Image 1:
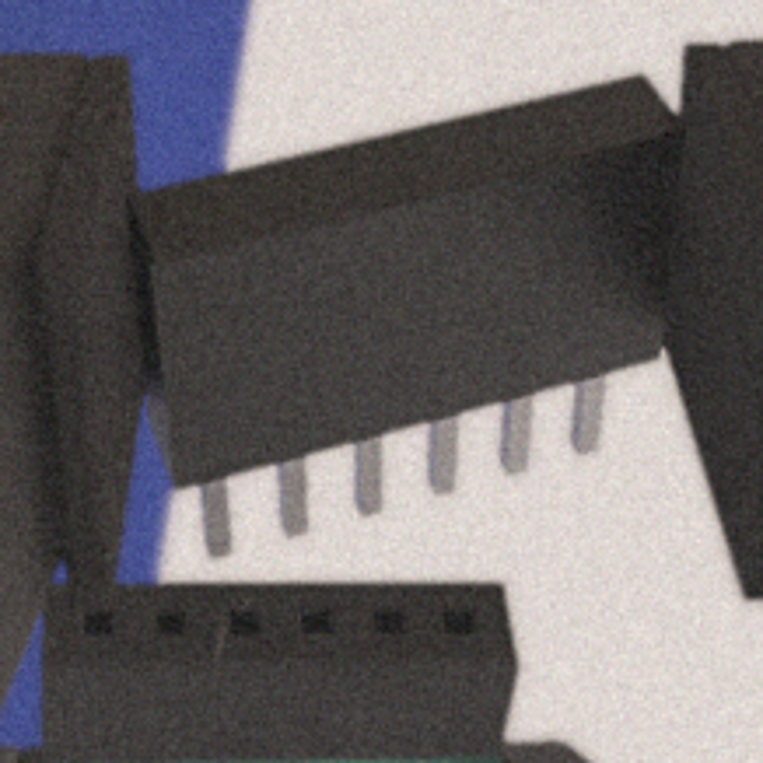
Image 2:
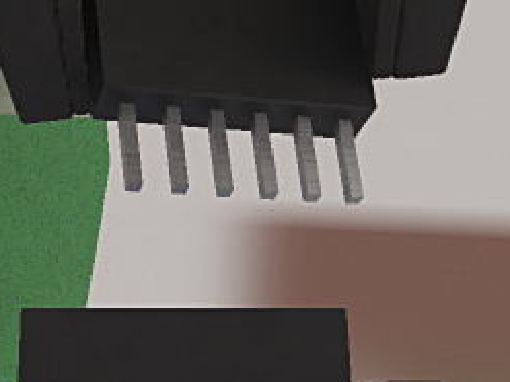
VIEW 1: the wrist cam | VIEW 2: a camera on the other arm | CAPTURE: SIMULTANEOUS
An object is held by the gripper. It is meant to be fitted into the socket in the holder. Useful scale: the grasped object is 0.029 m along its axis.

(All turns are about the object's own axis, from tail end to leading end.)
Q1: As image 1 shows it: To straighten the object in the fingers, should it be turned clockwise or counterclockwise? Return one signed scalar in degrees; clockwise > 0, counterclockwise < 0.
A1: 19

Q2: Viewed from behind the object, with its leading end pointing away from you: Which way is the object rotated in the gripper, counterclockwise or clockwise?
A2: counterclockwise

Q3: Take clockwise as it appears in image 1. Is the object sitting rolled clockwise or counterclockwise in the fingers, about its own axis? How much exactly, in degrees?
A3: 19° counterclockwise

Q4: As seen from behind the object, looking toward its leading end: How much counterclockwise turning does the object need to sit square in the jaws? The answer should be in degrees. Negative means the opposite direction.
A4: -19
